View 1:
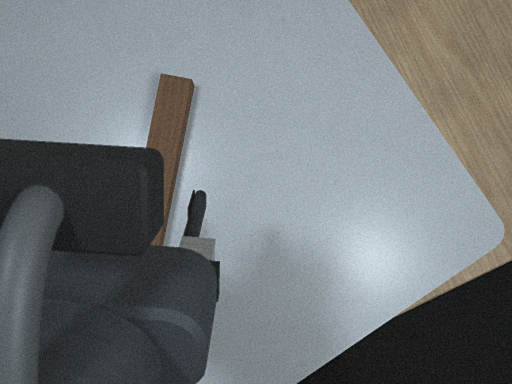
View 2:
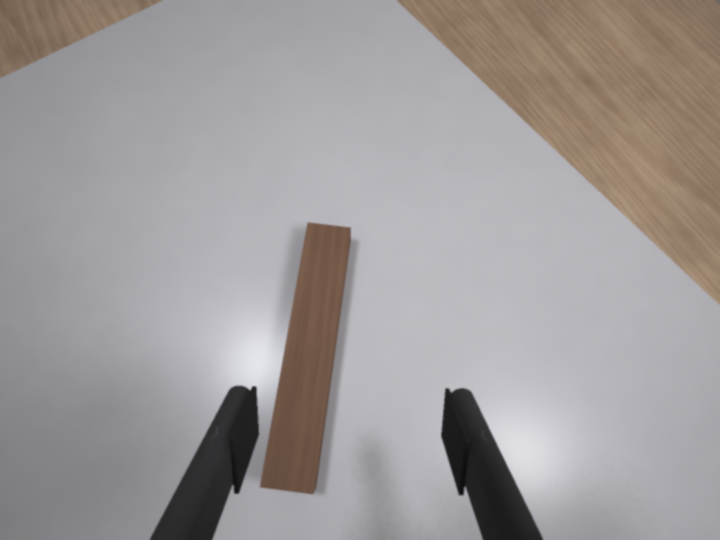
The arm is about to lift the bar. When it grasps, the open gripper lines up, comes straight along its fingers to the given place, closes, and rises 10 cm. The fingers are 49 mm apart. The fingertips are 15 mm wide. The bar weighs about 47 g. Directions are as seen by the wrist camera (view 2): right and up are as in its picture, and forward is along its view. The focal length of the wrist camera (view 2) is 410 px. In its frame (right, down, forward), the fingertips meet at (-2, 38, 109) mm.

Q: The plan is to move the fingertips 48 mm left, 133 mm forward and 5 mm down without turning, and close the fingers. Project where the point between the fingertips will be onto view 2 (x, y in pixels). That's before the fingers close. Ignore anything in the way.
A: (275, 342)

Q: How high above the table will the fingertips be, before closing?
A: 8 mm

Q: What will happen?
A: A finger hits the bar on the way in.
